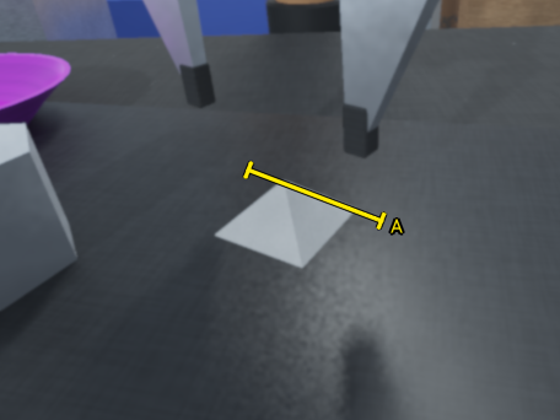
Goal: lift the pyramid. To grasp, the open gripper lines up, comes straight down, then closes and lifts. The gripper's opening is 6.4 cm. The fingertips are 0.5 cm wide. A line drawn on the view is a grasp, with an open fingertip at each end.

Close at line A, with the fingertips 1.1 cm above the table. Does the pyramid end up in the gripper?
No
